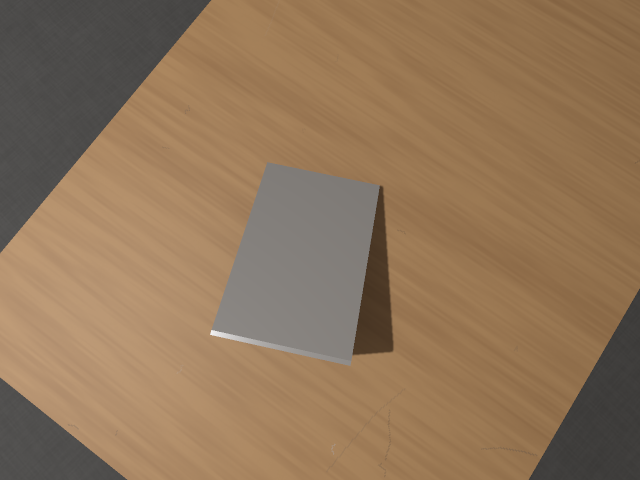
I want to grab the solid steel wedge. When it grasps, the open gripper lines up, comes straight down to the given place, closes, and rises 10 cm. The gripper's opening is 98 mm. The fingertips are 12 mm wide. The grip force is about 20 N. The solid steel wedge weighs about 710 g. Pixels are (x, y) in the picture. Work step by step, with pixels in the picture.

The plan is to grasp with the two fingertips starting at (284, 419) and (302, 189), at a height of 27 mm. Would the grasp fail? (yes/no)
Way in: clear.
The fingers overlap it by 5 mm from their tips.
They meet a corner or a slope.
That's too steep for friction to hold.
Answer: yes
